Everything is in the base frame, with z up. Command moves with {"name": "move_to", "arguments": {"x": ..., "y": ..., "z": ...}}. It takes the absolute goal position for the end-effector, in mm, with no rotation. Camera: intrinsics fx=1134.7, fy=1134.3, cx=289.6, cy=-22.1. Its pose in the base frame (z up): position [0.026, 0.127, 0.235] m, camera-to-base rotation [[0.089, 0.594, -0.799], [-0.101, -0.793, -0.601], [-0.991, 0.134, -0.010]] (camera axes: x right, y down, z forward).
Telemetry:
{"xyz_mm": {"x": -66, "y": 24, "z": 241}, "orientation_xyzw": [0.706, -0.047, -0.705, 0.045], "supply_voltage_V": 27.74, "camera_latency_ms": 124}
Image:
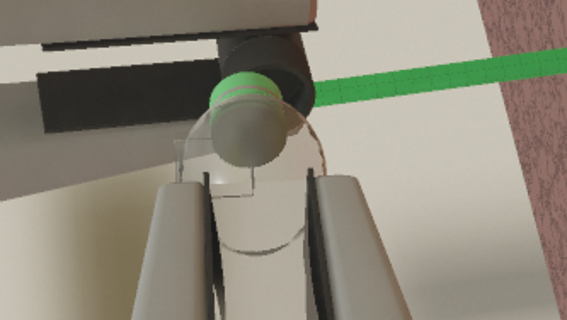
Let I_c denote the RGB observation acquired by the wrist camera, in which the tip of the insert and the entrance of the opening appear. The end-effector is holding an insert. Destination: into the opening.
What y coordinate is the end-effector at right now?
24

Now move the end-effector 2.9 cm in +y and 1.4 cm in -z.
{"name": "move_to", "arguments": {"x": -66, "y": 53, "z": 227}}
